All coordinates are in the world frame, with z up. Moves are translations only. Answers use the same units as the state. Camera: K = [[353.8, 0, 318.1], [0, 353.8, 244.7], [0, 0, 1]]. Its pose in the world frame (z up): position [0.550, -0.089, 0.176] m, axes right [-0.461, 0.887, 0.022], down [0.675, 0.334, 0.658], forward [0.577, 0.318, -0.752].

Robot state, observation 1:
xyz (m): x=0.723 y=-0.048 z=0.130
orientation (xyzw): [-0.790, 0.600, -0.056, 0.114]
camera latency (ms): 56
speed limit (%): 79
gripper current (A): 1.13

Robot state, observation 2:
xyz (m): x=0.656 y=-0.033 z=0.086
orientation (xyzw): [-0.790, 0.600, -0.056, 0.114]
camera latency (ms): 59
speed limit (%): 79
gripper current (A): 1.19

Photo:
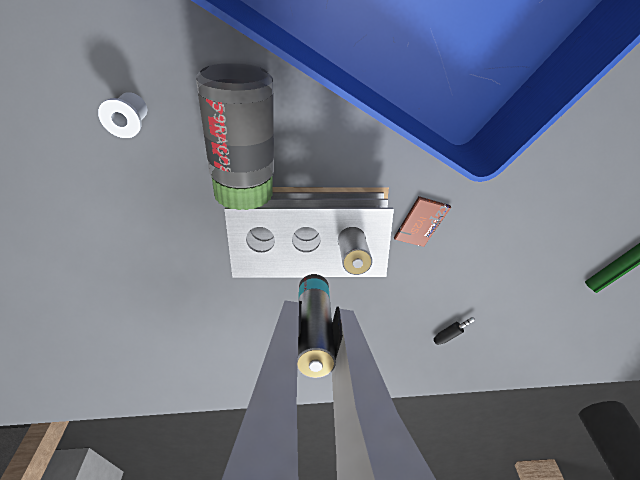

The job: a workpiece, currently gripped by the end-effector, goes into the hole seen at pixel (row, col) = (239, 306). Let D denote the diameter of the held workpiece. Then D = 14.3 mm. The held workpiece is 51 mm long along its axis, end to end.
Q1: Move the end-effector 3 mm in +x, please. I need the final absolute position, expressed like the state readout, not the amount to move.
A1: x=0.659 y=-0.033 z=0.086
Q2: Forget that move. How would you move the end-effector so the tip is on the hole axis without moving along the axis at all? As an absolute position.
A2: x=0.647 y=-0.042 z=0.083
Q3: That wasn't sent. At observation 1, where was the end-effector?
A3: x=0.723 y=-0.048 z=0.130
